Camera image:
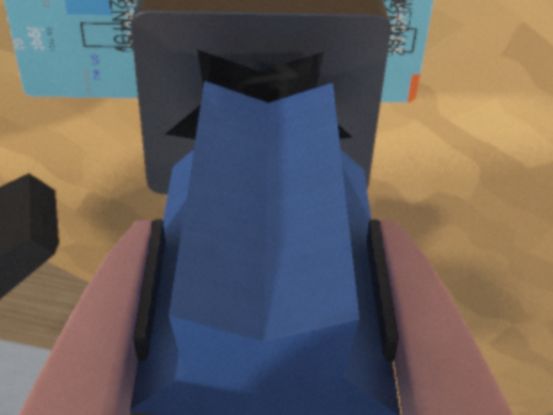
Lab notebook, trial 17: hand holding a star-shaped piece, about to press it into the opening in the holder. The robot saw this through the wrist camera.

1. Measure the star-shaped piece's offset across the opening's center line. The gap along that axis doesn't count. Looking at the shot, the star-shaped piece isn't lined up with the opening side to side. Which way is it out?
Right
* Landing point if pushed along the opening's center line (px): (268, 109)
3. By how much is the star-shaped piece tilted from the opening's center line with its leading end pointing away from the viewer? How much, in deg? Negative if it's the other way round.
+1
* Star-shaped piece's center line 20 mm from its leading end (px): (266, 231)
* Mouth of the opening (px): (259, 113)
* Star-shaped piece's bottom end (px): (268, 145)
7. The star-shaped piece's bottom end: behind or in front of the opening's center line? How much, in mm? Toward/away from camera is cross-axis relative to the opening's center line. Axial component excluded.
1.4 mm in front
